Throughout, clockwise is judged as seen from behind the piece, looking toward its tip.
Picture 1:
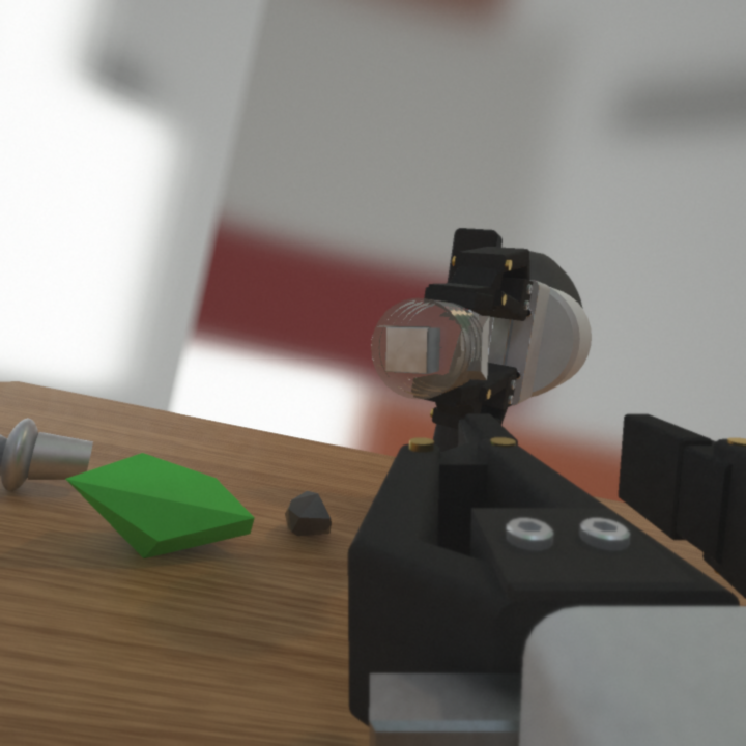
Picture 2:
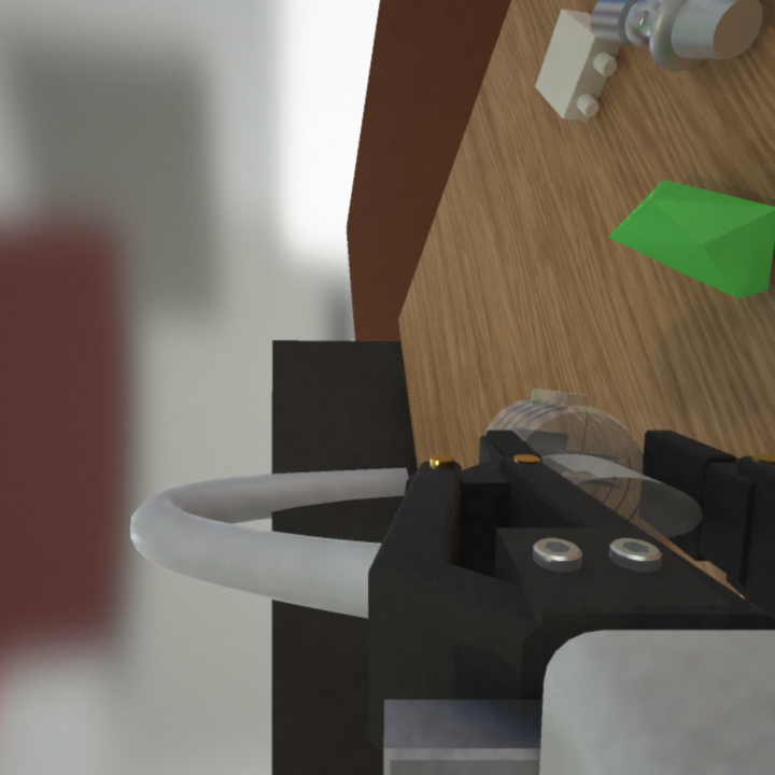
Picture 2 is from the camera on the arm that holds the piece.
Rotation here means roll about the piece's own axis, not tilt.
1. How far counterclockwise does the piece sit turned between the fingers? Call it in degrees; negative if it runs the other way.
-7
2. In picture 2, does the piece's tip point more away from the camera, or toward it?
Away
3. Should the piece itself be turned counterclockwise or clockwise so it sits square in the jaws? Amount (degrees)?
Counterclockwise, 7°
